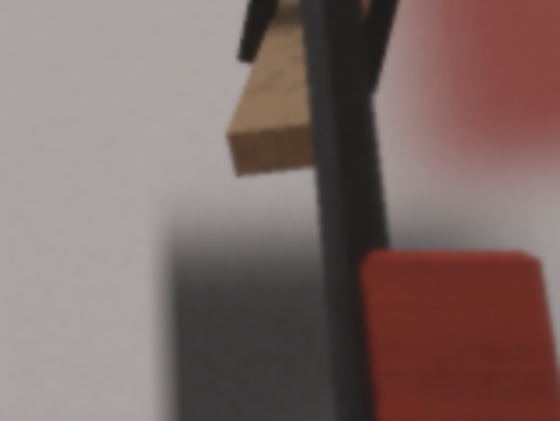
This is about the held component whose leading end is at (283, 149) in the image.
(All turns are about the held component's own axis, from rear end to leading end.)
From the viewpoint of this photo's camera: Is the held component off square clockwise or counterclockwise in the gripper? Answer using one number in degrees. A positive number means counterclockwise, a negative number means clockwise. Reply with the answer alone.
23.7
